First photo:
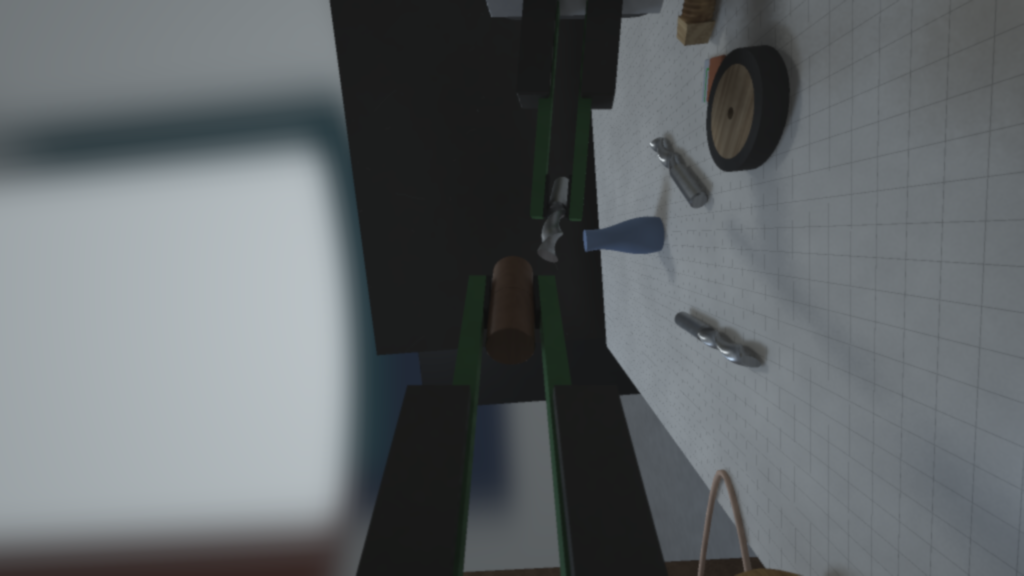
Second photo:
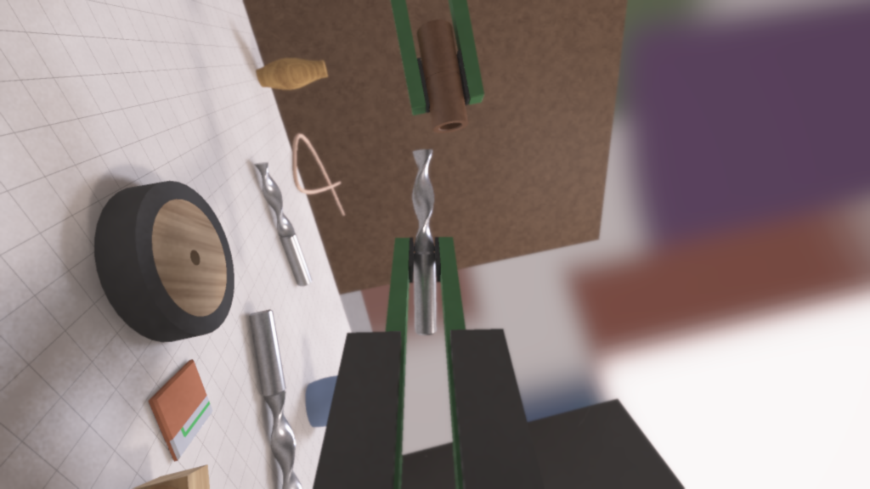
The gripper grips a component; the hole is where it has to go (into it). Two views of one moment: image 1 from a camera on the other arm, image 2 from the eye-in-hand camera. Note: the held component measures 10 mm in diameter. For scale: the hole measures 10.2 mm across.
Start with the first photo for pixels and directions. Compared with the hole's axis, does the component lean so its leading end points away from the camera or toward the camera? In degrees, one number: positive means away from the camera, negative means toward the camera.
0

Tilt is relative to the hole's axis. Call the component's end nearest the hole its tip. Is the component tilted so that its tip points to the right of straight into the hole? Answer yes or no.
no

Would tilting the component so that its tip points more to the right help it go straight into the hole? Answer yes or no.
yes

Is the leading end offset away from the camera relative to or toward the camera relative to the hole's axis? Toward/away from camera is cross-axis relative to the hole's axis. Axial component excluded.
toward

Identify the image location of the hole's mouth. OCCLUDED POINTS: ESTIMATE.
[513, 273]

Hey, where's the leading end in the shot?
[547, 255]

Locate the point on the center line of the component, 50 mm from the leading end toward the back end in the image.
[557, 207]

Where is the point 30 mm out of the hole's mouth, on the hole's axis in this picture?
[514, 238]

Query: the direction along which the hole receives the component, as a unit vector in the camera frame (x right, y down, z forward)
[-0.02, 0.57, -0.82]

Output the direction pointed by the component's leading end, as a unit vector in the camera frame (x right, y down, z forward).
[-0.17, 0.57, -0.80]

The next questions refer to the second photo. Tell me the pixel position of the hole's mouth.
[450, 127]

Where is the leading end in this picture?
[422, 150]

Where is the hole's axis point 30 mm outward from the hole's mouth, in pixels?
[461, 190]

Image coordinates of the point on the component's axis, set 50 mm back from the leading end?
[424, 260]

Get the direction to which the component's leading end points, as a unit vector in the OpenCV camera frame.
[-0.02, -1.00, -0.02]

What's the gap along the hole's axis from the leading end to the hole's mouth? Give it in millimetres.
9.5 mm

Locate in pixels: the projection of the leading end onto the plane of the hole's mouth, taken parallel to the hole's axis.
[419, 130]

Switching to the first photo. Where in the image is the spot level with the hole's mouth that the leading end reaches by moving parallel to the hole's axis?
[548, 267]
